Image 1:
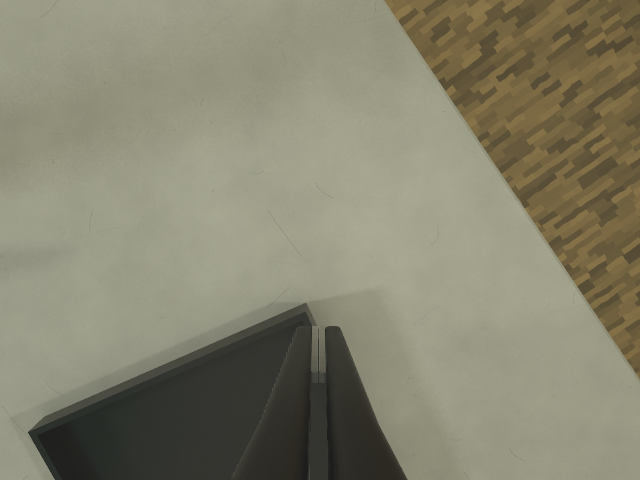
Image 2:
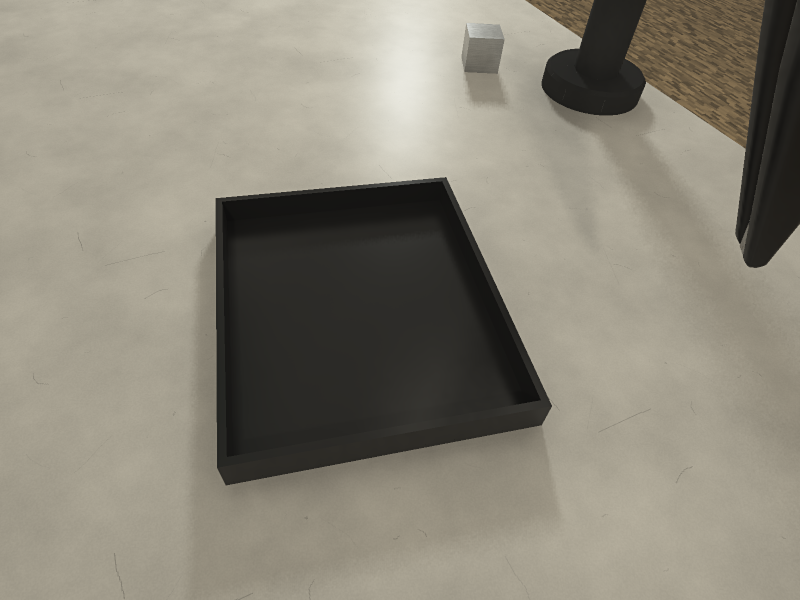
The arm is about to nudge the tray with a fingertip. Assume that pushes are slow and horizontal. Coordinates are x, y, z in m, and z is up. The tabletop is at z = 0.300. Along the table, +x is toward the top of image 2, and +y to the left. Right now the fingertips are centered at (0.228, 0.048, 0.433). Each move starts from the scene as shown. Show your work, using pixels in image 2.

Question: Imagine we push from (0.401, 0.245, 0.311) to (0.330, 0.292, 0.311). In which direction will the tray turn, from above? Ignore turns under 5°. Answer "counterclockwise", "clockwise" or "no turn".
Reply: Center of mass: (359, 303)
Path: (249, 190) to (142, 263)
Looking along the push, its line passes 0.115 m right of the center of mass.
Pushing on the right turns it counterclockwise.
Answer: counterclockwise

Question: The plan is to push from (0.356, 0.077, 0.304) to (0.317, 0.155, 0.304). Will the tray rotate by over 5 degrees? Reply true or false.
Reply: Center of mass: (359, 303)
Path: (504, 255) to (380, 296)
Looking along the push, its line passes 0.001 m right of the center of mass.
That leaves almost no lever to turn it.
Answer: false

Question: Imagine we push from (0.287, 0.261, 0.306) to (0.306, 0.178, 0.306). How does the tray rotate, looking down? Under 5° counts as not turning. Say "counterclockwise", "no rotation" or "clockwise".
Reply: Center of mass: (359, 303)
Path: (180, 329) to (338, 308)
Looking along the push, its line passes 0.002 m right of the center of mass.
That leaves almost no lever to turn it.
Answer: no rotation

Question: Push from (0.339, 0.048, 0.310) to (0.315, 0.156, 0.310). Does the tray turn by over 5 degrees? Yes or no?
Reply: Center of mass: (359, 303)
Path: (556, 270) to (378, 294)
Looking along the push, its line passes 0.001 m right of the center of mass.
That leaves almost no lever to turn it.
Answer: No

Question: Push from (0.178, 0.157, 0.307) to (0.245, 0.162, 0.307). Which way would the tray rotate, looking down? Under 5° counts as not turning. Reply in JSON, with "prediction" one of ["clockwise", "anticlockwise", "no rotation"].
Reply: Center of mass: (359, 303)
Path: (367, 552) to (363, 404)
The line of the push goes through the center of mass.
That leaves almost no lever to turn it.
Answer: {"prediction": "no rotation"}
